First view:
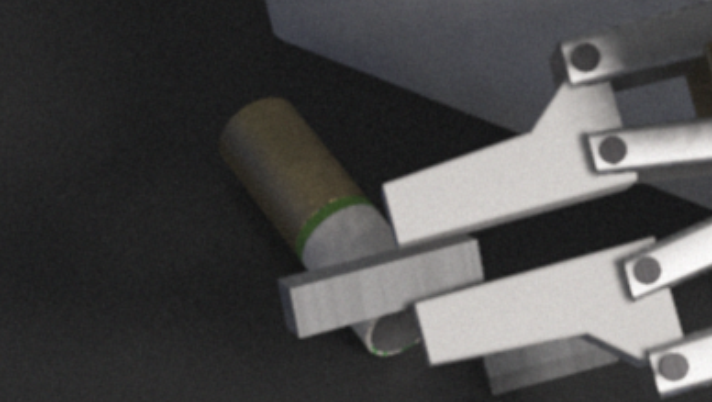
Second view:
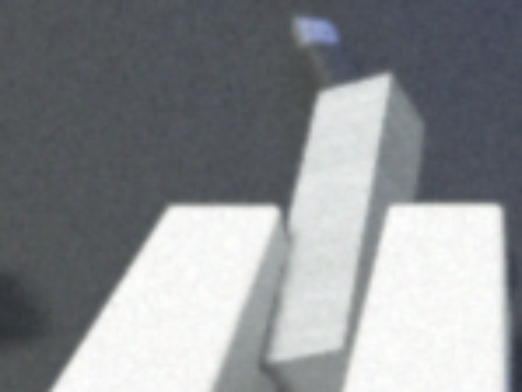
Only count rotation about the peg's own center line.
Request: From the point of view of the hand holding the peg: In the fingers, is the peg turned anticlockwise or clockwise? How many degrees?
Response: 19° anticlockwise
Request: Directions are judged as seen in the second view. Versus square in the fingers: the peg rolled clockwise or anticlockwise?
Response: anticlockwise
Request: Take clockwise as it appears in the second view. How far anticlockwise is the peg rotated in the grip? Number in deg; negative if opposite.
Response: 19
